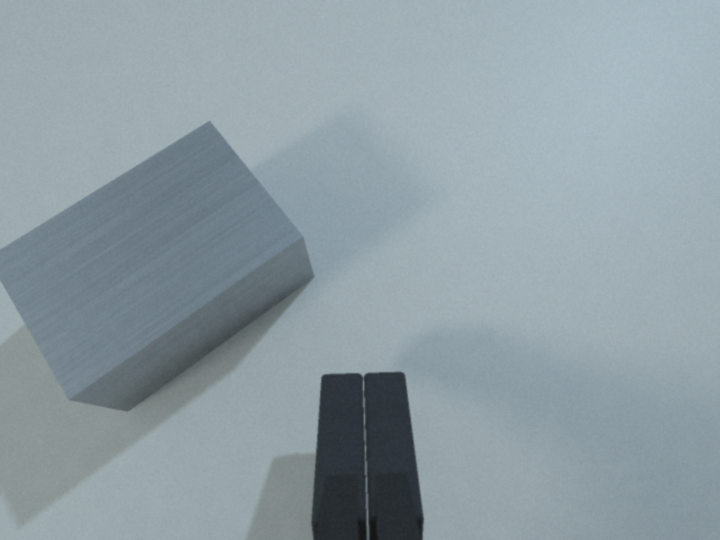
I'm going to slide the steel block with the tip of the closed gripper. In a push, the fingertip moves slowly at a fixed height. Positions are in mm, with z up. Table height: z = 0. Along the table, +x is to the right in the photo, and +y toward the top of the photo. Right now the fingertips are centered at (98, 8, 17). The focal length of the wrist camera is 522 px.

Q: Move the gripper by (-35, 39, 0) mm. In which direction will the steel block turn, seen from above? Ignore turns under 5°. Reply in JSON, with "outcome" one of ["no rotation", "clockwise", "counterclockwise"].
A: {"outcome": "counterclockwise"}

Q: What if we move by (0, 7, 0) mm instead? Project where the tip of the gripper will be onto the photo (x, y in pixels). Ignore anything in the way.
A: (363, 359)

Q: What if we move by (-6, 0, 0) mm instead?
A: (337, 386)
